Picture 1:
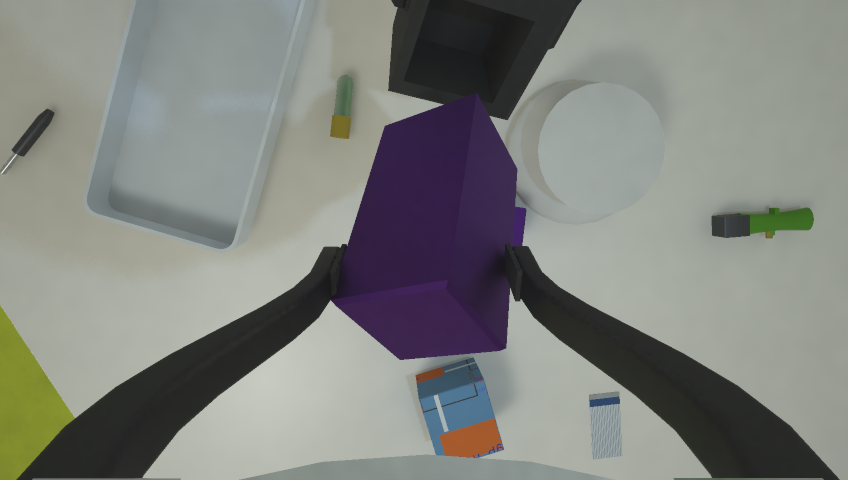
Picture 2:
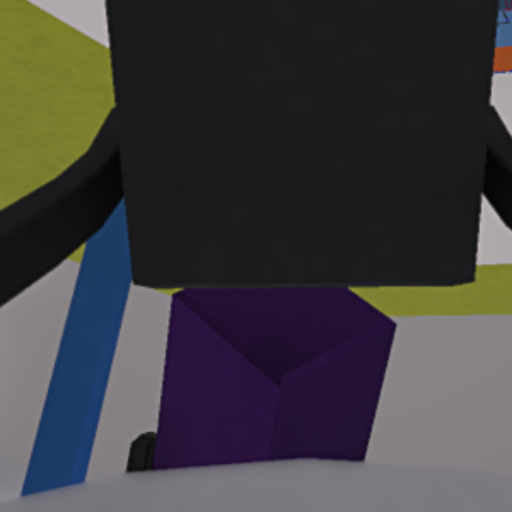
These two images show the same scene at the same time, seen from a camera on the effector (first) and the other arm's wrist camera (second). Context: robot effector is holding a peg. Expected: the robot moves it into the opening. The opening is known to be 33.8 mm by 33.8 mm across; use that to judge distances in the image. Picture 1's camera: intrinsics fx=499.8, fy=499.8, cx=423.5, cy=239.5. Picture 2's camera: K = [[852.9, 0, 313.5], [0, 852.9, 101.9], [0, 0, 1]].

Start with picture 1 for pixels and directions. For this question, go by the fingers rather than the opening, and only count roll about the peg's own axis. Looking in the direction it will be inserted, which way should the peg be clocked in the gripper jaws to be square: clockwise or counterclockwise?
Clockwise
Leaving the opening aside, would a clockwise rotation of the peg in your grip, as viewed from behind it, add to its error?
No
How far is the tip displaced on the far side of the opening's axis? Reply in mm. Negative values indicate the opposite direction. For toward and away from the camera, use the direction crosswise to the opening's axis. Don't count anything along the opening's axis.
12.5
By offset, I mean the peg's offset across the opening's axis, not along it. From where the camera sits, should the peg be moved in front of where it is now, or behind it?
in front
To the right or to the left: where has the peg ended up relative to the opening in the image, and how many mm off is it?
To the left, 5.8 mm
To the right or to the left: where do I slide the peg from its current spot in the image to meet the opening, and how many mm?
To the right, 5.8 mm
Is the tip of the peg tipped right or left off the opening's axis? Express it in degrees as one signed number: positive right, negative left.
8.3
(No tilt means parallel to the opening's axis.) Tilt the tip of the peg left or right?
Left
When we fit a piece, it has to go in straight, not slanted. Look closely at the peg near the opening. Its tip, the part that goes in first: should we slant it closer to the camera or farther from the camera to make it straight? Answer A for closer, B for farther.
A
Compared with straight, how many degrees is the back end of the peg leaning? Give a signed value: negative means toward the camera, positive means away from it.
-3.2°
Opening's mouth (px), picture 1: [465, 52]
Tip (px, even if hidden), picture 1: [452, 145]
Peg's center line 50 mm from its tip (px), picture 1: [429, 274]
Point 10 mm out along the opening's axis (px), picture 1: [466, 71]
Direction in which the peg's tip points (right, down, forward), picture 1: [0.16, -0.78, 0.60]
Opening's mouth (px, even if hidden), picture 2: [285, 205]
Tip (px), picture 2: [286, 304]
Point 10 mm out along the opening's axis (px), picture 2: [286, 256]
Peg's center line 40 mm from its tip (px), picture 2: [259, 456]
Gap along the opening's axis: 30.0 mm
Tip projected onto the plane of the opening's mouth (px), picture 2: [284, 168]
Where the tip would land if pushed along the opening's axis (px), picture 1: [450, 85]
